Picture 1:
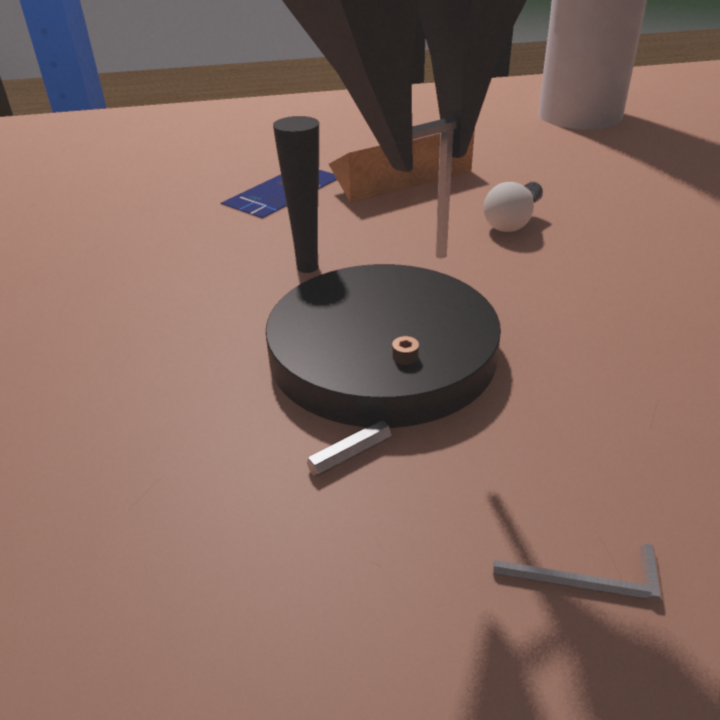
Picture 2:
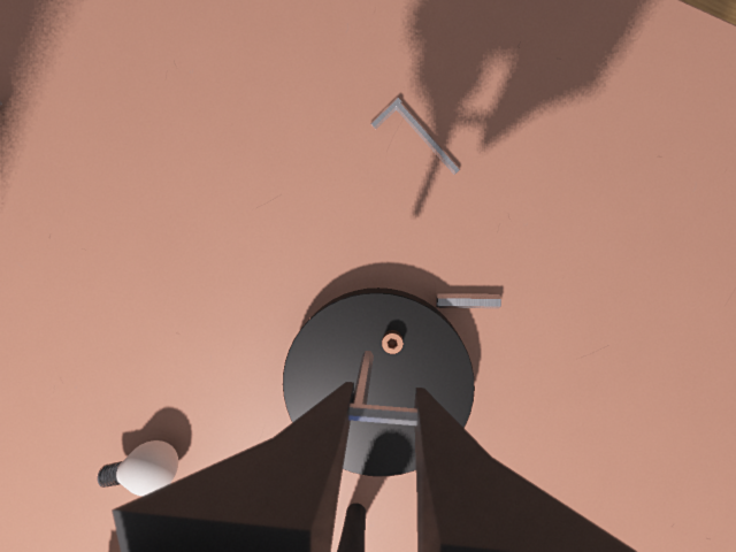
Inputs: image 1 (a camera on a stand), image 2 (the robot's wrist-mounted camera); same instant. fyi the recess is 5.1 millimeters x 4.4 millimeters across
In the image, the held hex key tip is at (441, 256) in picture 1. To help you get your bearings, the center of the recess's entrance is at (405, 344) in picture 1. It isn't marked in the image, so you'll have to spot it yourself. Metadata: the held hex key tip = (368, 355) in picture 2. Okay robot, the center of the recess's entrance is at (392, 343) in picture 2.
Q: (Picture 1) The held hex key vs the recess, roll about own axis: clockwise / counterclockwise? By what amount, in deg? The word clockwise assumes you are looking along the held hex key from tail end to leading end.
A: Can't tell exactly from this view: probably between 11 deg clockwise and 20 deg counterclockwise. I'd look again from closer, or from another side.
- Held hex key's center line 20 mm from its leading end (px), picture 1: (443, 202)
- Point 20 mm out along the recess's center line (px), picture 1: (406, 300)
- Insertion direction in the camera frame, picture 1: [0.02, 0.79, 0.61]
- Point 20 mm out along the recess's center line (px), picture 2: (392, 357)
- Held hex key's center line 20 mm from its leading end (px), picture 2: (364, 375)
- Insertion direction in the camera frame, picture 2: [0.06, -0.12, 0.99]
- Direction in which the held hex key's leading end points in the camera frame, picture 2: [0.06, -0.13, 0.99]
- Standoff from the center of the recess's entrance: 38.1 mm
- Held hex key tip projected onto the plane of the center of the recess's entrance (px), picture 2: (373, 329)
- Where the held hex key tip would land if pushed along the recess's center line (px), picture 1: (436, 344)

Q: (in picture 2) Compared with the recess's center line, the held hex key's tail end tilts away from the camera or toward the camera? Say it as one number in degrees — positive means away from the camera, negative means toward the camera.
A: 0

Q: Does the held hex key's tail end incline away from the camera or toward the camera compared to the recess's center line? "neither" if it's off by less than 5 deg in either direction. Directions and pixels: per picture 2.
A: neither
